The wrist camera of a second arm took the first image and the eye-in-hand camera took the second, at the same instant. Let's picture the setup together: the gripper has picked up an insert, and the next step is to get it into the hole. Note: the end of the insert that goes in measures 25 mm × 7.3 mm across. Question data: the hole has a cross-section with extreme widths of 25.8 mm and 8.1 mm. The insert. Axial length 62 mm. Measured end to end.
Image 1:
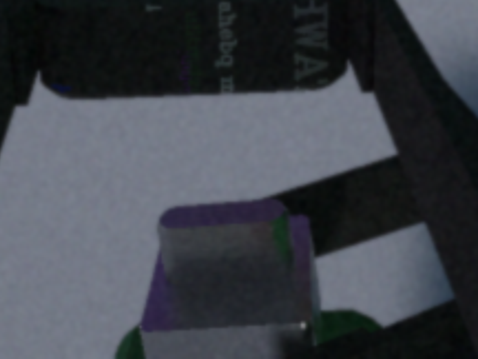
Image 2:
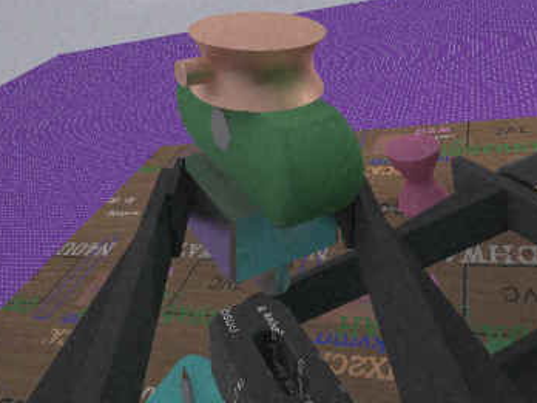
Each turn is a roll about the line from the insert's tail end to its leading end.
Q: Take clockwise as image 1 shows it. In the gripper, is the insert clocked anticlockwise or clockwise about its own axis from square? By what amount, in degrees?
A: clockwise, 28°
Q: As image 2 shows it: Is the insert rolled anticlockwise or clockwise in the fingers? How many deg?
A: anticlockwise, 28°
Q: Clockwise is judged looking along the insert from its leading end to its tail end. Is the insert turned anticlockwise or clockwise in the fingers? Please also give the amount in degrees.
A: clockwise, 28°
